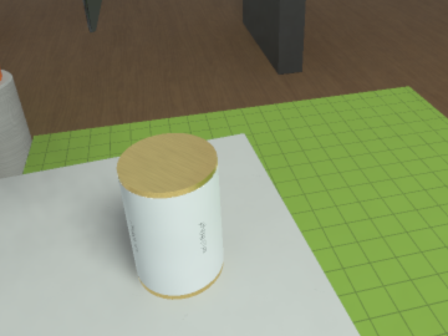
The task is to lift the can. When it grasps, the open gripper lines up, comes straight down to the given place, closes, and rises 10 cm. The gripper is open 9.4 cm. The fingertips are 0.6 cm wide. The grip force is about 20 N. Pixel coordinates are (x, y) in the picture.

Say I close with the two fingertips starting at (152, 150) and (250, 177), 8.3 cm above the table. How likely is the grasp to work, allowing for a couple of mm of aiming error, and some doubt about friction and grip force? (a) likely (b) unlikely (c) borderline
b
